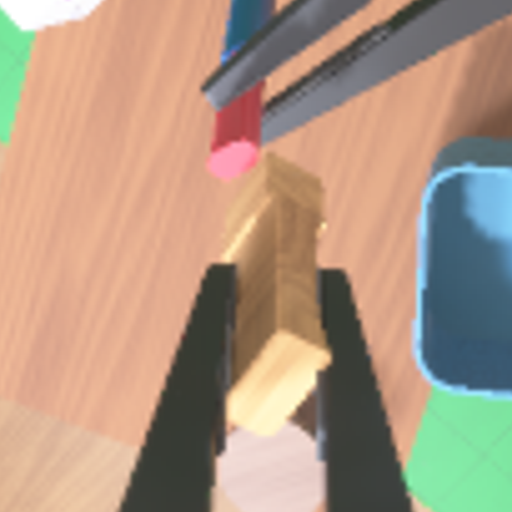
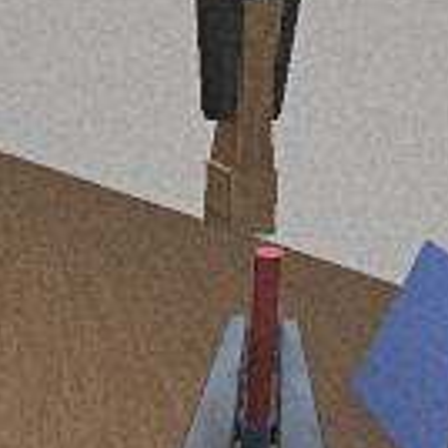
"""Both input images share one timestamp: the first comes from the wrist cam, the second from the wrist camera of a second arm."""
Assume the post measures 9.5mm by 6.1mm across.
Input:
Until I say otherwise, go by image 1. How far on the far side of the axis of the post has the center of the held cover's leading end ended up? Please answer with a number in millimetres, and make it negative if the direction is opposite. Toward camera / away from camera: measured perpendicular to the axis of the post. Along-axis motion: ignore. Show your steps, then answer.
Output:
Image 1: leading end at (273, 196), post at (233, 160)
Image 2: leading end at (238, 228), post at (268, 252)
Let g be the gap along the axis, d the offset away from image 1's camera, and s the offset to the right in image 1
s ≈ 7.6 mm
In image 1 it looks 5.3 mm out along the axis: 0.51 g + 0.86 d - 0.03 s = 5.3
In image 2 it looks 4.6 mm out along the axis: 0.97 g + 0.13 d - 0.18 s = 4.6
Solving: g = 5.7 mm, d = 3.0 mm
=> 3.0

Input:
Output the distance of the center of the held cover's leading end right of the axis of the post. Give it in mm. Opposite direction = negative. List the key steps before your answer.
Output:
Leading end at (273, 196), post at (233, 160)
Gap along the axis ≈ 5.7 mm
Pushed straight on, it lands at (274, 178)
Its miss has a component of 42.6 px right
Scale that way ≈ 5.59 px/mm
Offset = 42.6 / 5.59 = 7.6 mm
=> 7.6

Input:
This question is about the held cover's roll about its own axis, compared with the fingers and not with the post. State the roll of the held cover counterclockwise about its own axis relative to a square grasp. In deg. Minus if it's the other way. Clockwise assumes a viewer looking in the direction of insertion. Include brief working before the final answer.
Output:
Across its leading end, its midline runs from (245, 181) to (301, 210)
Square in the fingers, that would run from (241, 195) to (306, 196)
So it's rolled about 30° clockwise
=> -30

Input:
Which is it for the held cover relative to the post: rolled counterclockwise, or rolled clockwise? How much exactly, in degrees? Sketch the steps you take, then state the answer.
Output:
Across its leading end, its midline runs from (245, 181) to (301, 210)
Matched to the post, that would run from (256, 172) to (290, 219)
So it's rolled about 27° counterclockwise
=> 27° counterclockwise

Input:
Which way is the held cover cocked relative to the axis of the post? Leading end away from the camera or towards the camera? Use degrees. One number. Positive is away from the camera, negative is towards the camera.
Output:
0

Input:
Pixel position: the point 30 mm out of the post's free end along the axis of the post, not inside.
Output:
(221, 258)

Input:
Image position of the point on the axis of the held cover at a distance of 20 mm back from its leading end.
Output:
(273, 262)

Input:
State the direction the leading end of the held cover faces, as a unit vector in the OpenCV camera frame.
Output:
[-0.01, -0.44, 0.90]

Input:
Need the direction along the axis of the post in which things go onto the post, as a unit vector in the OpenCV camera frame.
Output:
[0.03, -0.44, 0.90]

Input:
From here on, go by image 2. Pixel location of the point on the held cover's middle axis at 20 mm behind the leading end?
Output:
(242, 138)

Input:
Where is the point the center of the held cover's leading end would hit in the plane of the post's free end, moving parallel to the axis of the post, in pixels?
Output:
(236, 253)
